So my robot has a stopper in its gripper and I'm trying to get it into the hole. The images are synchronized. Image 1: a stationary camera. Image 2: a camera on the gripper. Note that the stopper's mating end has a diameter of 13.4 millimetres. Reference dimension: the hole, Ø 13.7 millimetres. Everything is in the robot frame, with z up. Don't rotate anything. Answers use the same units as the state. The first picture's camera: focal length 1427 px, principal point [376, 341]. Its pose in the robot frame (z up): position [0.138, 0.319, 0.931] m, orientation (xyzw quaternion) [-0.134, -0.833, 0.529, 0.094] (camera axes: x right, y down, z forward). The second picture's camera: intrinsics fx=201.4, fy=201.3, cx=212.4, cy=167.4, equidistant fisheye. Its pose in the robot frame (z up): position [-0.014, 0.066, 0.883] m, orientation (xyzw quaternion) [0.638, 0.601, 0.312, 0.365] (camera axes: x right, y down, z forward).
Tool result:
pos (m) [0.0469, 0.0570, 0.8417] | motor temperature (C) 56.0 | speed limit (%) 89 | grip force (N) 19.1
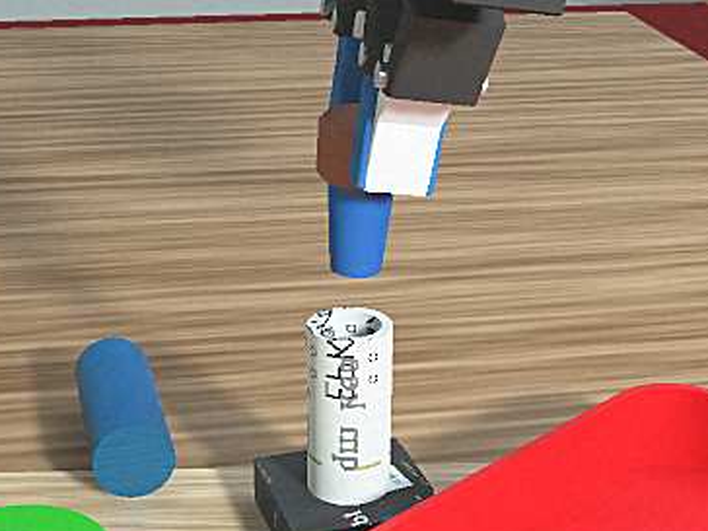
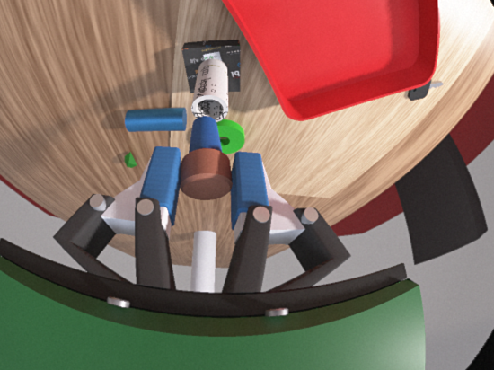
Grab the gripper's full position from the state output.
[0.0469, 0.0570, 0.8417]

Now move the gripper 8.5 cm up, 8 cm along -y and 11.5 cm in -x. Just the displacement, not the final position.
[-0.1150, -0.0800, 0.0850]
